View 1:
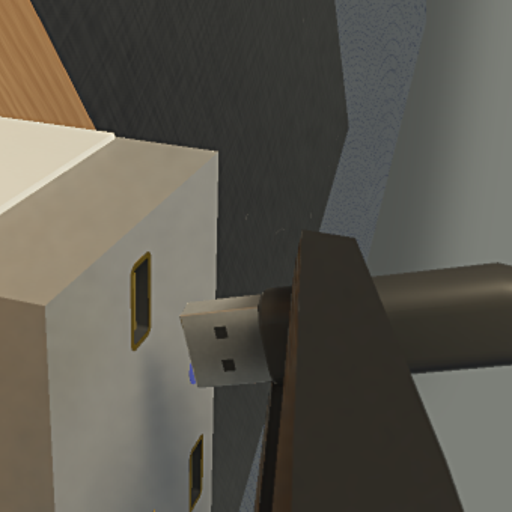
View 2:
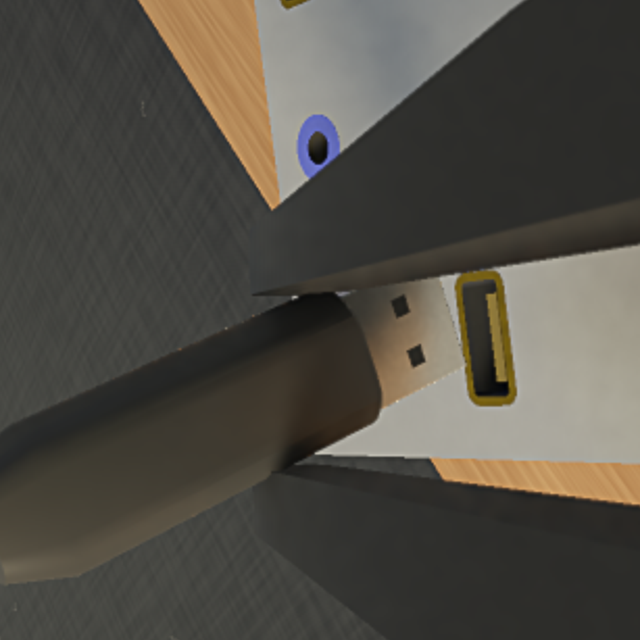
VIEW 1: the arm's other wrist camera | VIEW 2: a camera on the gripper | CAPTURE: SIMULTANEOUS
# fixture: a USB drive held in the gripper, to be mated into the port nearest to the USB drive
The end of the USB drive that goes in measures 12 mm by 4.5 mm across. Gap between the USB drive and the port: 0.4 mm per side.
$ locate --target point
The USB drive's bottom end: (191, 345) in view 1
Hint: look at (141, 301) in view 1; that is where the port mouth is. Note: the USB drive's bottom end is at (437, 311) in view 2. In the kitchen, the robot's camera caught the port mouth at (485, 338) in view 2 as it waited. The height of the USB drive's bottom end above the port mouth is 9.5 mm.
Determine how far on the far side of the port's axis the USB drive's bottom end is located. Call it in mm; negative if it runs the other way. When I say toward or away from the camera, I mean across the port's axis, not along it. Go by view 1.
-0.5

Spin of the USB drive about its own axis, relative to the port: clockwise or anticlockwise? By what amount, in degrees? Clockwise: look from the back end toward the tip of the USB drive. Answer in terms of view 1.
Clockwise, 1.4 degrees

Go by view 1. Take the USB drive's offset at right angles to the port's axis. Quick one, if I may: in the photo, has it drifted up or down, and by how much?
Down, 4.9 mm

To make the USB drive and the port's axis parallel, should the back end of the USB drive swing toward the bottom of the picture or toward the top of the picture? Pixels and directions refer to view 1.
Down

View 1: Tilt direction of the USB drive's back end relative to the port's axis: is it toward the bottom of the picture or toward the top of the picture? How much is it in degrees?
Up, 15.9 degrees
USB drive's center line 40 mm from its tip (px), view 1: (464, 317)
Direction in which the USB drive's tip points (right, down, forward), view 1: [-0.97, 0.14, 0.21]
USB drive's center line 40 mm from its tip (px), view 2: (98, 473)
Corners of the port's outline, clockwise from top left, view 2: (460, 282), (496, 278), (510, 396), (475, 397)
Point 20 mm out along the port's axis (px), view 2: (345, 363)
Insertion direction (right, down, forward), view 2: [0.80, -0.13, 0.59]
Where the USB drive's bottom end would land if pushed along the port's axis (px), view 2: (501, 301)
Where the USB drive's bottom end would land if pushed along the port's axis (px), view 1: (132, 333)
